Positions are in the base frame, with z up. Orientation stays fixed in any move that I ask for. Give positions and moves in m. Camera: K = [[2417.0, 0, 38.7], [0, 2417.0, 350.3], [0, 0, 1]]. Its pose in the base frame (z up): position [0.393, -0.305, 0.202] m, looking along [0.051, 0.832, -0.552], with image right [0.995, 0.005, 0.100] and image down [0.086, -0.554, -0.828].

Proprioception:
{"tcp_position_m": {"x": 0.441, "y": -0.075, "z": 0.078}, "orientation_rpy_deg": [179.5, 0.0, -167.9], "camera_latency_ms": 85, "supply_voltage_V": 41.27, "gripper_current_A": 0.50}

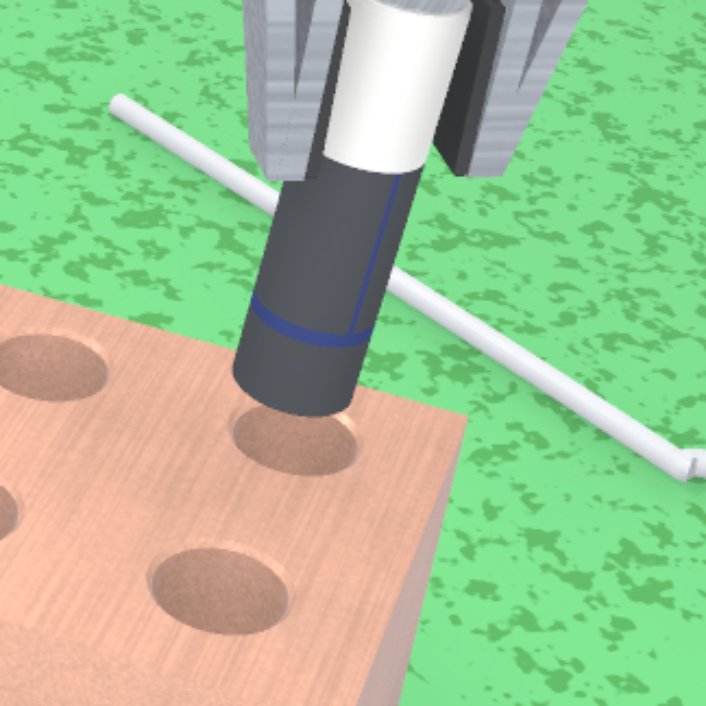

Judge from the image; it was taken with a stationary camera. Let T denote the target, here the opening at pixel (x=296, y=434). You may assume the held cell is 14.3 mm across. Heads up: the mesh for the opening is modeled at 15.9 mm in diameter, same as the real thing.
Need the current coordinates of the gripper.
{"x": 0.441, "y": -0.075, "z": 0.078}
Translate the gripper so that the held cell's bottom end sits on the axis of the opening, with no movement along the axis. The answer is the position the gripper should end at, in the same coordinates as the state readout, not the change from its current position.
{"x": 0.446, "y": -0.056, "z": 0.078}
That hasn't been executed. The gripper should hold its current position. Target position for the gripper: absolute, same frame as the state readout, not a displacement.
{"x": 0.441, "y": -0.075, "z": 0.078}
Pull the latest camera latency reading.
85 ms
